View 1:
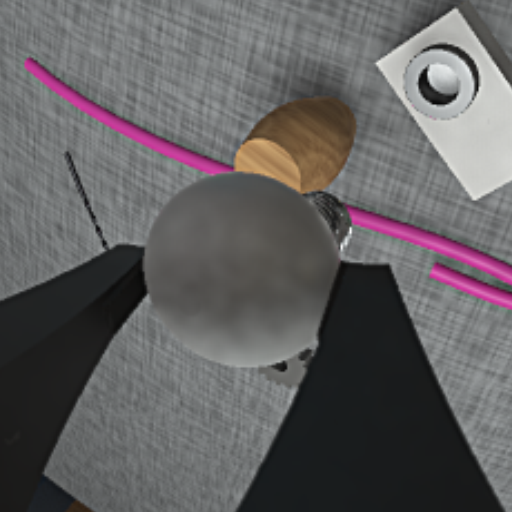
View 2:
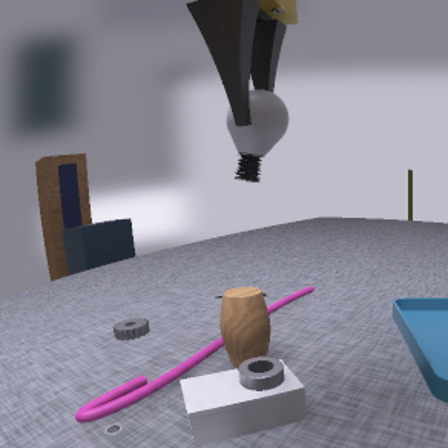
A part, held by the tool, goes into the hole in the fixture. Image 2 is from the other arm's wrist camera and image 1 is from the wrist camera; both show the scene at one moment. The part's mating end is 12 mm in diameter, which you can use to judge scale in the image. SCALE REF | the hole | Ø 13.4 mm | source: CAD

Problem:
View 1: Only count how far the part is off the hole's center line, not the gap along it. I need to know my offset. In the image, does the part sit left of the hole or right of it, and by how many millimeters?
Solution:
Right of it, 1 mm

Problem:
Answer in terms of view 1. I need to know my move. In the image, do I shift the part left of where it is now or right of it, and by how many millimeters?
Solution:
Left of it, 1 mm

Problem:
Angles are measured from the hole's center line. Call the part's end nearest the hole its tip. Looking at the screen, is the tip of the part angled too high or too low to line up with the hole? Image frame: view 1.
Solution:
Too low

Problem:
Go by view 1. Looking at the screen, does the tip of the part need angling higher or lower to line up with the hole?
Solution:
Higher

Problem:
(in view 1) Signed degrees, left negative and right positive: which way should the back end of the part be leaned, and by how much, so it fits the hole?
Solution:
-2°
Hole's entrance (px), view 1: (438, 84)
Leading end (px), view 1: (321, 222)
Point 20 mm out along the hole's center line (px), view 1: (421, 104)
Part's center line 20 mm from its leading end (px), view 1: (268, 254)
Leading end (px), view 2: (246, 180)
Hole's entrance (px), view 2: (260, 366)
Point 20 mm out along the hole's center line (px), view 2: (257, 329)
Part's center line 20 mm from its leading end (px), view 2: (254, 135)
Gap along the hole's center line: 89 mm
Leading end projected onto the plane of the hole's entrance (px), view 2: (260, 367)
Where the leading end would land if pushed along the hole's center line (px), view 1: (442, 84)
